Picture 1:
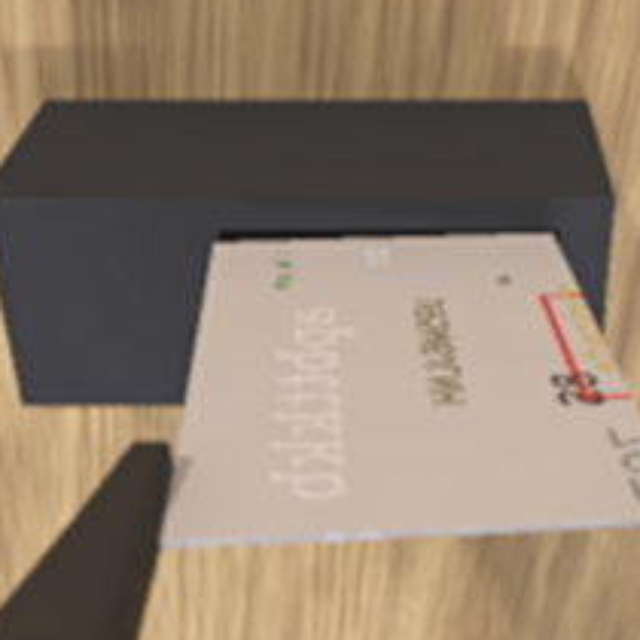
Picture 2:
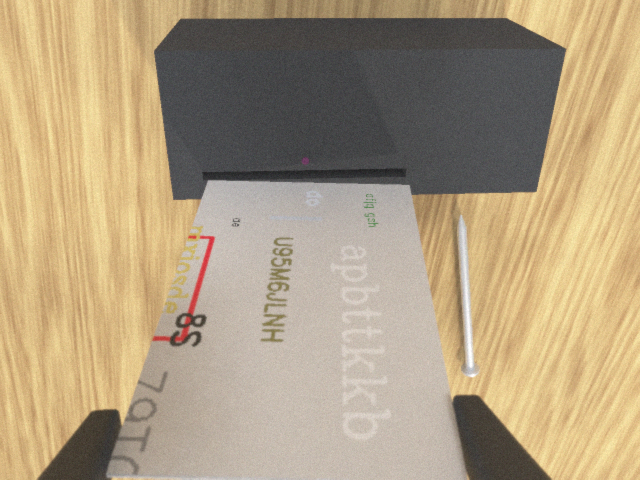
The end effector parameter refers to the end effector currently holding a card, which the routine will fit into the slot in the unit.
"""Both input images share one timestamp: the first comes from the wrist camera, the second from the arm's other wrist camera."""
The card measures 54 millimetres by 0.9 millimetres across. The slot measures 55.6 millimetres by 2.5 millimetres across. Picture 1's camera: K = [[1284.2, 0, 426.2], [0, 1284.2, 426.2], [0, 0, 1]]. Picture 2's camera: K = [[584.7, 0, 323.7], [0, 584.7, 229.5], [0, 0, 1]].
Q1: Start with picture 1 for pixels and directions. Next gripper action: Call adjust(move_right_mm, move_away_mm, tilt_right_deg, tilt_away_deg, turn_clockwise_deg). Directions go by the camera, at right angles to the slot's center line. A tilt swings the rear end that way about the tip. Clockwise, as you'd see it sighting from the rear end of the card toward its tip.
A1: adjust(0.8, 1.0, -4, 6, 0)
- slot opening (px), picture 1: (389,237)
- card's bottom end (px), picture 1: (384,240)
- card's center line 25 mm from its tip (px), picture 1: (393,301)
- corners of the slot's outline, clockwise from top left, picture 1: (218,230), (560,230), (559,244), (220,244)
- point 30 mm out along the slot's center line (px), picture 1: (384,329)
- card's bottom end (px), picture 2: (308,183)
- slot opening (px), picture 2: (305,174)
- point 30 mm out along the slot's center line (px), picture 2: (310,227)
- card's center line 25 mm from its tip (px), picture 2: (304,238)
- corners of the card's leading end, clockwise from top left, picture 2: (213,180), (404,184), (403,187), (213,182)
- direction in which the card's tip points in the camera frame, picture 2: [0.02, -0.58, 0.81]
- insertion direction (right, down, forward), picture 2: [-0.07, -0.49, 0.87]
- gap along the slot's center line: 3.6 mm
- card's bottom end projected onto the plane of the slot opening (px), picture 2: (308,178)
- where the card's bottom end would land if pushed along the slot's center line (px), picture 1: (385,231)
